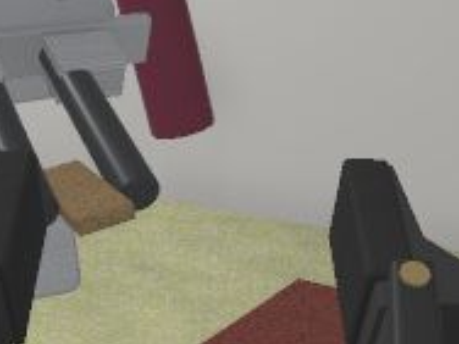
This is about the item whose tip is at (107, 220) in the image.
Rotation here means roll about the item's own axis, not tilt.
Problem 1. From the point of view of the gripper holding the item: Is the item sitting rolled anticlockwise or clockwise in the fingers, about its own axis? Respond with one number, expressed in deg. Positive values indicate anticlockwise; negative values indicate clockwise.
-7
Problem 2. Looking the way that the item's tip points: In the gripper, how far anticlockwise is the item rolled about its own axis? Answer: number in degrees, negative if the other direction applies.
-7
